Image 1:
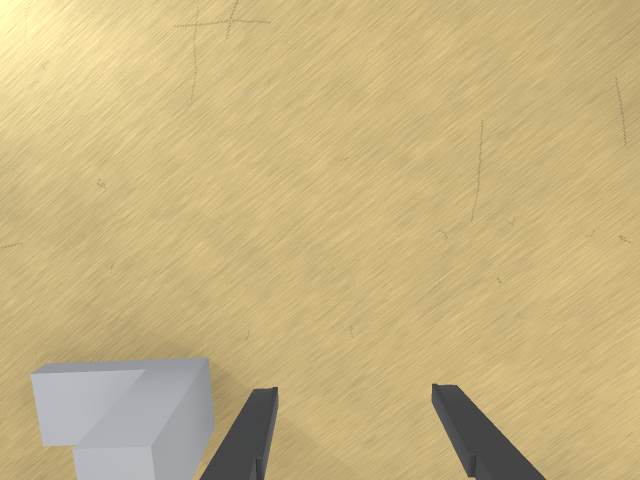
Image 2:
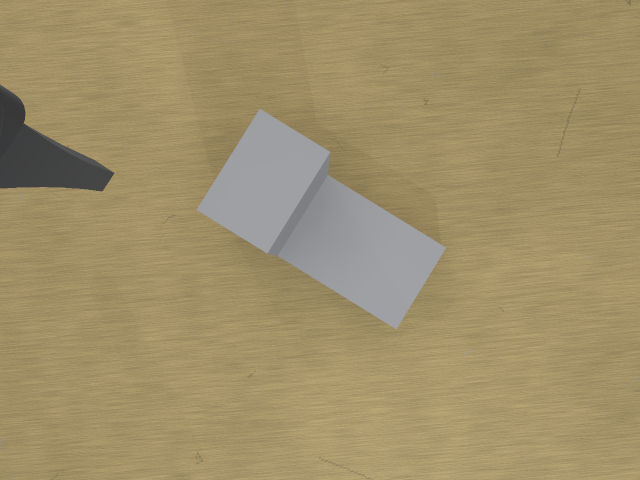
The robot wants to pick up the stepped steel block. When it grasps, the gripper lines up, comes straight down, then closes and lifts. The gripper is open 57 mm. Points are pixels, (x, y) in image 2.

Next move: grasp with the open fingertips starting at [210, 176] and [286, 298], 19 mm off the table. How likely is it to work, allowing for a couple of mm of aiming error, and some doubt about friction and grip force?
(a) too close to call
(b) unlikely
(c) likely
b
